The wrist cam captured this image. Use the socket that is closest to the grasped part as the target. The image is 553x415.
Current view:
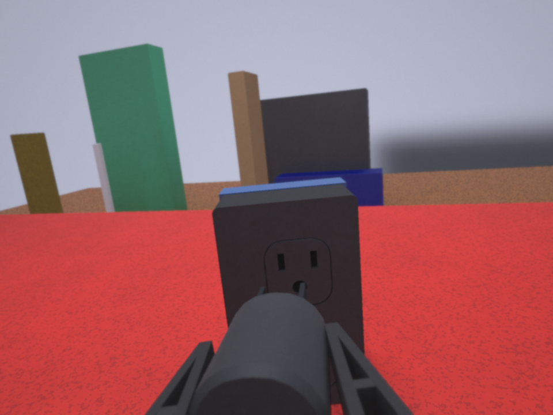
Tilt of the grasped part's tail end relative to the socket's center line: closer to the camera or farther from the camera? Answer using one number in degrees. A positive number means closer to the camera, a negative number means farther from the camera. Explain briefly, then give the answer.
Tip at (286, 309)
30 mm back along its center line: (275, 362)
If it were straight, that would be at (291, 371)
The difference has a component of 9.5 px closer to the camera
At about 3.66 px/mm, that's 9.5 / 3.66 = 2.6 mm
Its tail end leans asin(2.6 / 30) = 5° that way, so its tip points farther from the camera
Final answer: +5
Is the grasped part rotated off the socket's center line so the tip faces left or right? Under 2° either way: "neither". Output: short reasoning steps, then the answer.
Tip at (286, 309)
30 mm back along its center line: (275, 362)
If it were straight, that would be at (291, 371)
The difference has a component of 14.9 px left
At about 4.18 px/mm, that's 14.9 / 4.18 = 3.6 mm
Its tail end leans asin(3.6 / 30) = 7° that way, so its tip points right
Final answer: Right
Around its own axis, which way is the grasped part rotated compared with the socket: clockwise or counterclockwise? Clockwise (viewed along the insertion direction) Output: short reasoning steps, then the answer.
Across its tip, its midline runs from (264, 311) to (308, 307)
Matched to the socket, that would run from (264, 309) to (308, 308)
So it's rolled about 3° counterclockwise
Final answer: Counterclockwise
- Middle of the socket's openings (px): (298, 273)
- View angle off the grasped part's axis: 25°
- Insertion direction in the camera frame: [-0.02, -0.23, 0.97]
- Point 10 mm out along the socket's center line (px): (300, 284)
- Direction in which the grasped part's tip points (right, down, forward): [0.11, -0.16, 0.98]
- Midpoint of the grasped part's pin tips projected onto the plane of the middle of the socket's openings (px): (283, 274)
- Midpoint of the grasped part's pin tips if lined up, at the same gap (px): (304, 307)
